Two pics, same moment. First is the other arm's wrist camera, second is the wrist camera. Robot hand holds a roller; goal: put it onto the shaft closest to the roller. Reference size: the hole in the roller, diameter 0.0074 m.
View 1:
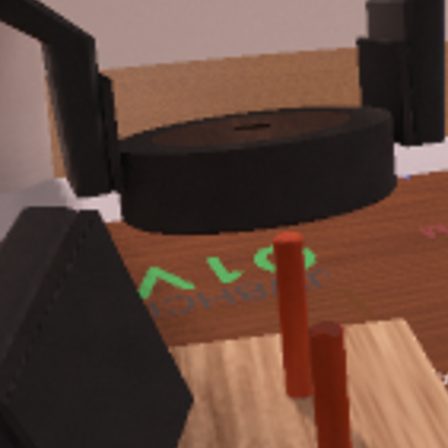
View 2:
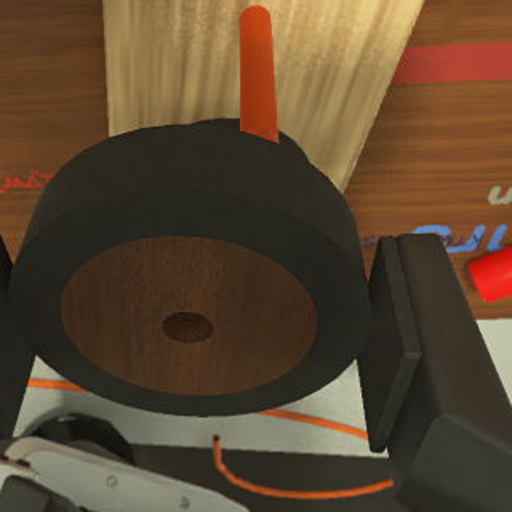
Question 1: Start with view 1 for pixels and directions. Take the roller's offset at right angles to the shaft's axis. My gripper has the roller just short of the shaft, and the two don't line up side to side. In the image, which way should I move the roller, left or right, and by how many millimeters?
Right, 10.9 mm
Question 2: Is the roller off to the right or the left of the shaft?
It's off to the left.
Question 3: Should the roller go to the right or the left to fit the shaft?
It should go to the right.
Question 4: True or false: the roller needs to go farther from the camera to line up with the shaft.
True
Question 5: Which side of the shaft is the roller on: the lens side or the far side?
the lens side
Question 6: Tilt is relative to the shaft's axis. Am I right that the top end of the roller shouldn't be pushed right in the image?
No
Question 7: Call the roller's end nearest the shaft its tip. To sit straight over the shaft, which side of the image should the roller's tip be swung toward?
Left
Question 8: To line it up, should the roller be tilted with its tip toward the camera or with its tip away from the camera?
Tilt it 7° with its tip away from the camera.
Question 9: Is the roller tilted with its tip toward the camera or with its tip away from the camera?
It's tilted 7° with its tip toward the camera.
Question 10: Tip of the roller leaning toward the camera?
Yes
